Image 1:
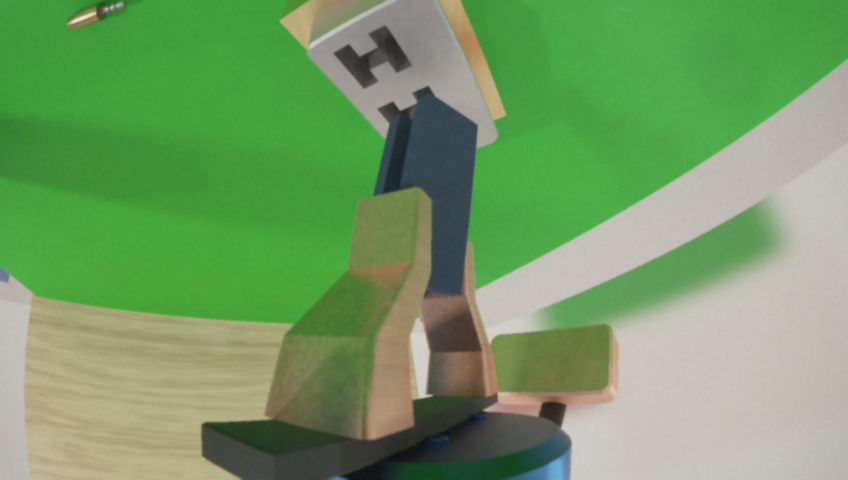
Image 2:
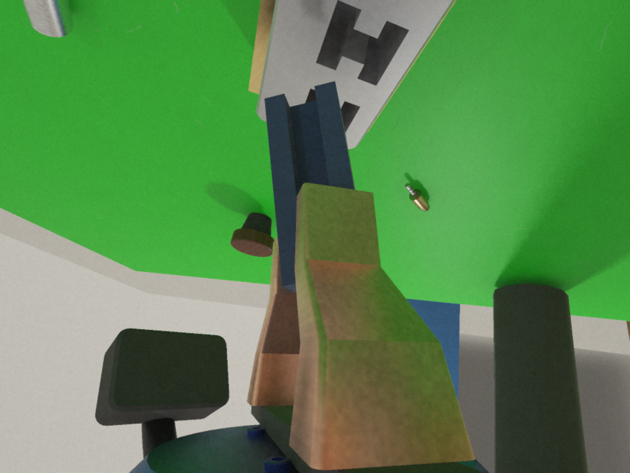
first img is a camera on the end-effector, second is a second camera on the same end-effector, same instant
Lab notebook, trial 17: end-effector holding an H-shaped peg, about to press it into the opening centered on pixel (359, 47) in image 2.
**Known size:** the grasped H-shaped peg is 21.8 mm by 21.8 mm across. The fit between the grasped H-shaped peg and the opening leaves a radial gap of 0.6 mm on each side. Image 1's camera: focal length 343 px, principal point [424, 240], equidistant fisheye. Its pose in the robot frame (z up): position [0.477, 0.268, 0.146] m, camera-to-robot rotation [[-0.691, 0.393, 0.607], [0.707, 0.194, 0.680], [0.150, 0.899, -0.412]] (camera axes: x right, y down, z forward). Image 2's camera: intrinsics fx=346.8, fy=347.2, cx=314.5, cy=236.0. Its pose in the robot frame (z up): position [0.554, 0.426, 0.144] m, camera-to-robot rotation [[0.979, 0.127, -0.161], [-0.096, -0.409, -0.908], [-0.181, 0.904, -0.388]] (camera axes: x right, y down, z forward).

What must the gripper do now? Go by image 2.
Swing the H-shaped peg's rear end 18 degrees left and 3 degrees to the near side, pivoting on its tip. Roll it 27 degrees clockwise, as seen from its rear end. Move the H-shaped peg 0.0120 m right and 0.0111 m to the near side. Then guide it straight in.
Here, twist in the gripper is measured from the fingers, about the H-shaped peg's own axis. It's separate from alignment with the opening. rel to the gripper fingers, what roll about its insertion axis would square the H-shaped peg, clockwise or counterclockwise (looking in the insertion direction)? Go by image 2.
clockwise
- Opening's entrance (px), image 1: [414, 114]
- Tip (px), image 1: [433, 122]
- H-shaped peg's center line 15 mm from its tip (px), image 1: [427, 158]
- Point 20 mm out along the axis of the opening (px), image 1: [421, 150]
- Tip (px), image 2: [307, 112]
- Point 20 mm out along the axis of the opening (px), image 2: [350, 93]
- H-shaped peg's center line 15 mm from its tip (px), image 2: [312, 152]
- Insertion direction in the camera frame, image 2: [0.18, -0.90, 0.39]
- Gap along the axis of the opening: 0.0209 m
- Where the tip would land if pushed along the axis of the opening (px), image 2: [318, 66]
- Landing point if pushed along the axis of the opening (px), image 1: [424, 84]
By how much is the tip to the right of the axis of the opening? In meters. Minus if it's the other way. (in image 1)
0.0063
